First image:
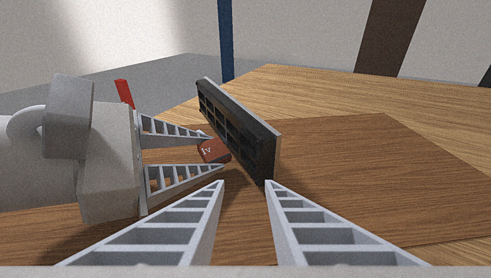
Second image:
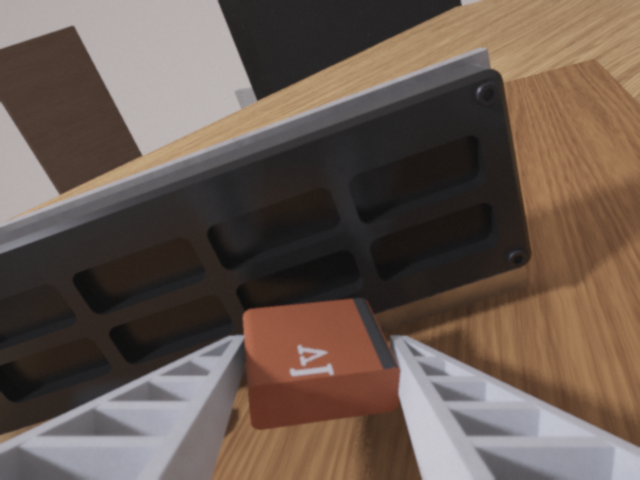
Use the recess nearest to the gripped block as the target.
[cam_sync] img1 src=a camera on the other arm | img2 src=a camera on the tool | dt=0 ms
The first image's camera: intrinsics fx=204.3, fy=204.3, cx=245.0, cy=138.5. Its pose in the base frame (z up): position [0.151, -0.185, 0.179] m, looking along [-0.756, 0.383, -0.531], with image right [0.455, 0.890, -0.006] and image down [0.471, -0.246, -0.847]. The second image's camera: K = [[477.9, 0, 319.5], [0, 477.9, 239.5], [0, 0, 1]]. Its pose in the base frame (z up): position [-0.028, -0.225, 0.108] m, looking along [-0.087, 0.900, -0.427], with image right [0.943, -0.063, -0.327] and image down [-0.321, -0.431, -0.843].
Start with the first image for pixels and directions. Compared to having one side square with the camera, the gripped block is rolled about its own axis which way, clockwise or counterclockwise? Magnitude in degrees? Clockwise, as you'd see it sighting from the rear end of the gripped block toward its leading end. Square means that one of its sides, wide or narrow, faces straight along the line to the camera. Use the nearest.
counterclockwise, 33°

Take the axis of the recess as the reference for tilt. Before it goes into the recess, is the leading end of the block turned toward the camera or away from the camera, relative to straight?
away

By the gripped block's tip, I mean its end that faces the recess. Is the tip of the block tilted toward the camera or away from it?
away

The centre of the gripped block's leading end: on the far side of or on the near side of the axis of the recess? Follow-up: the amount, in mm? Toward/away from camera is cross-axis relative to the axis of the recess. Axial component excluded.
far side, 3.1 mm

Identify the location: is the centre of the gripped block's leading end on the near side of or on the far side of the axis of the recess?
far side

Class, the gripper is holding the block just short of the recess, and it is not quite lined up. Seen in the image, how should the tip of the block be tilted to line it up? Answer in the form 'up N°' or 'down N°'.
down 6°

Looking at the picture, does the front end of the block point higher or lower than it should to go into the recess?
higher

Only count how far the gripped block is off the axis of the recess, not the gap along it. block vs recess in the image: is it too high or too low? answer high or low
low

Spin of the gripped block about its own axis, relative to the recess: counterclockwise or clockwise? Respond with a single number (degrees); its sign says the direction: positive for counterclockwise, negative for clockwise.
-19
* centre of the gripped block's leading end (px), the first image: (224, 148)
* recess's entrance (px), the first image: (232, 142)
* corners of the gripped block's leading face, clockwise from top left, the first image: (218, 135), (232, 155), (231, 162), (217, 142)
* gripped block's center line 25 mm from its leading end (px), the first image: (206, 155)
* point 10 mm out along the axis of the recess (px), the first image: (225, 144)
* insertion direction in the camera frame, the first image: [0.89, -0.25, 0.38]
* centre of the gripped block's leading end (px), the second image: (307, 323)
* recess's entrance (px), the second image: (299, 288)
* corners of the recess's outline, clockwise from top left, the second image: (232, 287), (350, 247), (365, 289), (252, 326)
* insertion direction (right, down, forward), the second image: [-0.06, -0.43, 0.90]
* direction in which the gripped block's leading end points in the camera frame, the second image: [-0.18, -0.44, 0.88]
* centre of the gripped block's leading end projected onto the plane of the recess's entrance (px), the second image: (305, 302)
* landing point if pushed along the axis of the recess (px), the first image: (232, 146)

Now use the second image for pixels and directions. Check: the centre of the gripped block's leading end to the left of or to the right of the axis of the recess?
right

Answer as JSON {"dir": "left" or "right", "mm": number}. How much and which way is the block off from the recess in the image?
{"dir": "right", "mm": 1.5}
